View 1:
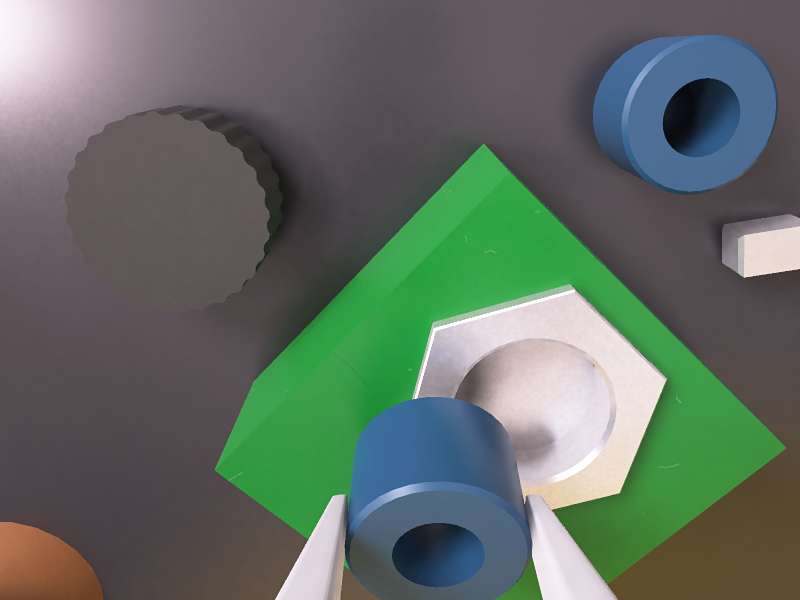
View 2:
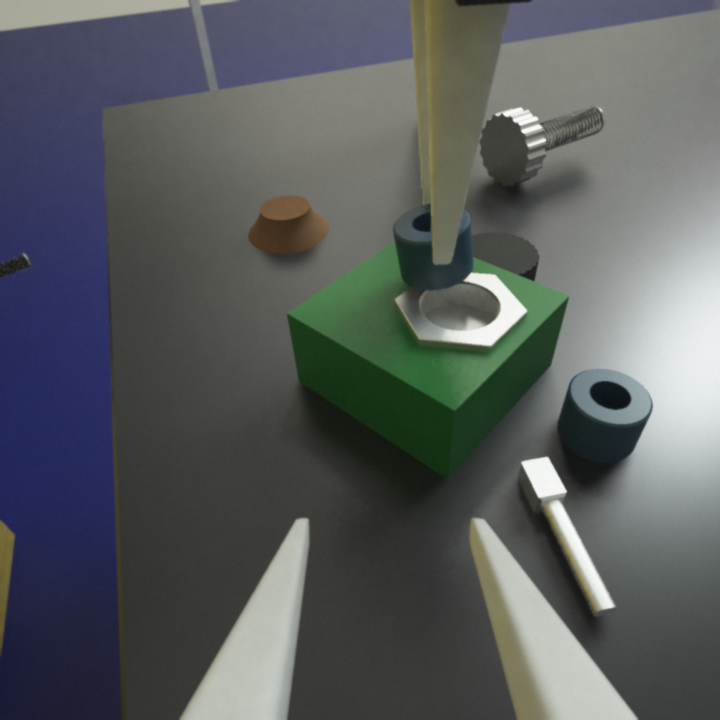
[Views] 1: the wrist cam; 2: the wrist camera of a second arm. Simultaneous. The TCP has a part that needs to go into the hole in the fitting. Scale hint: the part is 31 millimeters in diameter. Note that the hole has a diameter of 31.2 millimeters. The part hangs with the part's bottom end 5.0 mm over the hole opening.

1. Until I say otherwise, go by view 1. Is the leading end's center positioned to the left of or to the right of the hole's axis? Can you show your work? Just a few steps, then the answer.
Leading end at (433, 461), hole at (531, 415)
Gap along the axis ≈ 5.0 mm
Pushed straight in, it lands at (432, 447)
Its miss has a component of 103.6 px left
Scale that way ≈ 5.07 px/mm
Offset = 103.6 / 5.07 = 20.4 mm
Answer: Left

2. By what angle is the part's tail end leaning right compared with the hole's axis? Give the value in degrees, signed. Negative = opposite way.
-3

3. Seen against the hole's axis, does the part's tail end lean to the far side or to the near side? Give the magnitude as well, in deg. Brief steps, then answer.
Leading end at (433, 461)
20 mm back along its center line: (437, 544)
If it were straight, that would be at (439, 530)
The difference has a component of 14.3 px to the far side
At about 4.96 px/mm, that's 14.3 / 4.96 = 2.9 mm
Its tail end leans asin(2.9 / 20) = 8° that way, so its leading end points to the near side
Answer: Far side, 8 degrees

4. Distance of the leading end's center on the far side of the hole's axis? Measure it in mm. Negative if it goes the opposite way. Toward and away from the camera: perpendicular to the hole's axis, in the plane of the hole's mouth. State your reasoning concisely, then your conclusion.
View 1: leading end at (433, 461), hole at (531, 415)
View 2: leading end at (436, 268), hole at (459, 304)
Let g be the gap along the axis, d the offset away from view 1's camera, and s the offset to the right in view 1
s ≈ -20.4 mm
In view 1 it looks 2.4 mm out along the axis: 0.52 g + 0.84 d + 0.12 s = 2.4
In view 2 it looks 14.6 mm out along the axis: 0.79 g - 0.26 d - 0.55 s = 14.6
Solving: g = 5.1 mm, d = 2.6 mm
Answer: 2.6
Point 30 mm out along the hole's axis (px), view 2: (465, 239)
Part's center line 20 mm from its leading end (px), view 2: (431, 226)
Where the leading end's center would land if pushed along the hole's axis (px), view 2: (436, 277)

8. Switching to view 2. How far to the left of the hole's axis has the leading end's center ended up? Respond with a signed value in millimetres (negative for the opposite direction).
10.5
